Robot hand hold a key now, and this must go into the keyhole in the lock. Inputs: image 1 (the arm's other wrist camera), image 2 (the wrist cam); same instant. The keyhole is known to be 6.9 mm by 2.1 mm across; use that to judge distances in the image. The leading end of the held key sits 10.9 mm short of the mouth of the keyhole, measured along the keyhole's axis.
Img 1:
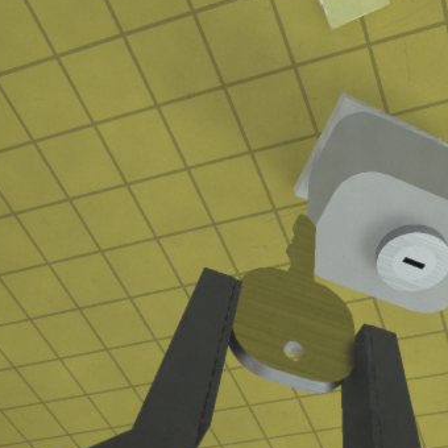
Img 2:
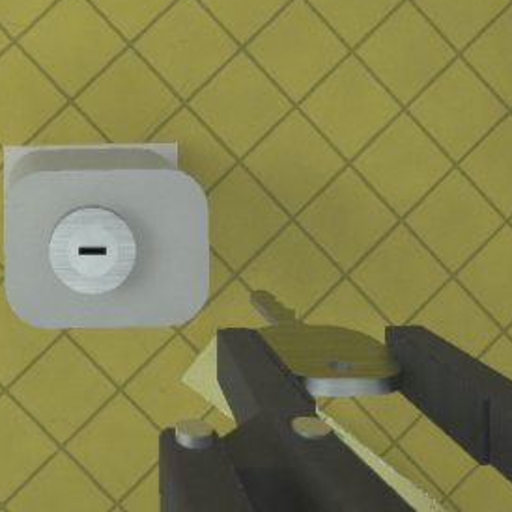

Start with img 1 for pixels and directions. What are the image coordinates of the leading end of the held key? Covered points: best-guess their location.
(302, 217)
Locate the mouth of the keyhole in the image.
(413, 263)
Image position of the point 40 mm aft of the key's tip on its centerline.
(292, 345)
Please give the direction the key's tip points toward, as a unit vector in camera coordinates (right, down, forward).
[-0.01, -0.48, 0.88]
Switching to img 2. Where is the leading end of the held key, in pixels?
(260, 293)
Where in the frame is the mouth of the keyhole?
(92, 251)
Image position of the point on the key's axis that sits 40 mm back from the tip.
(334, 368)
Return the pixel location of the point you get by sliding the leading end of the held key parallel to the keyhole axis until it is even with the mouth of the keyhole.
(245, 279)
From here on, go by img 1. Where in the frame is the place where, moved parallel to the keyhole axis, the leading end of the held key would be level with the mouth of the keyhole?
(304, 194)
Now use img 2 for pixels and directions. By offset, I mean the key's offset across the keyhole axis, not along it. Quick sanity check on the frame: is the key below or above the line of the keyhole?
Below
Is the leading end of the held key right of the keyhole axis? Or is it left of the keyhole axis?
Right
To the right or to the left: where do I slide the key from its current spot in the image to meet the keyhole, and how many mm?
To the left, 38.3 mm
